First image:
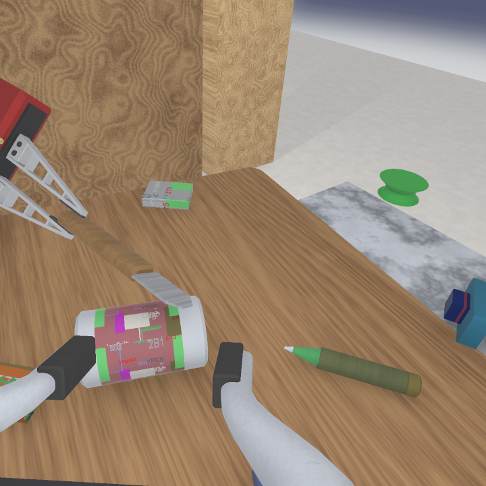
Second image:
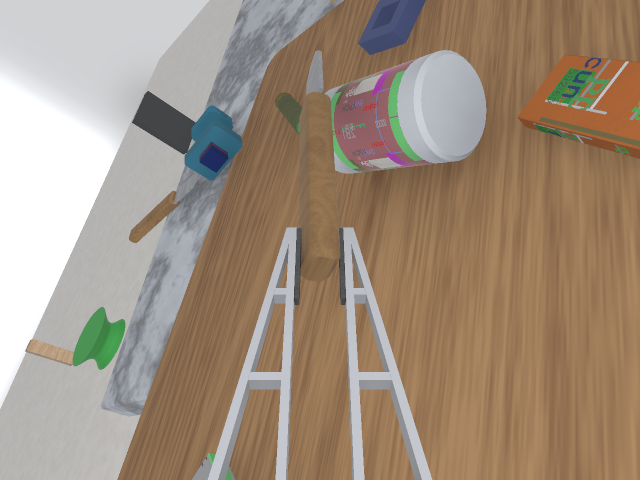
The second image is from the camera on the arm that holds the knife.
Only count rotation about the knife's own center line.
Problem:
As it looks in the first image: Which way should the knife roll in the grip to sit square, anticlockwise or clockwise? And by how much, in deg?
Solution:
17 degrees clockwise

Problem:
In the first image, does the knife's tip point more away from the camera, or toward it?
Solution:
Toward
